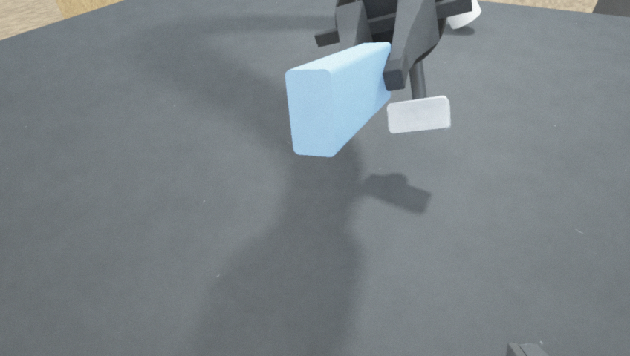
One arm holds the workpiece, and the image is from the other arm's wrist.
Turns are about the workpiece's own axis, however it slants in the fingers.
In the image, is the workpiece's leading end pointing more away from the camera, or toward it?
Toward
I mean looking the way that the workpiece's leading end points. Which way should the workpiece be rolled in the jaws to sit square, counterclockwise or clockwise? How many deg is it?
9° clockwise
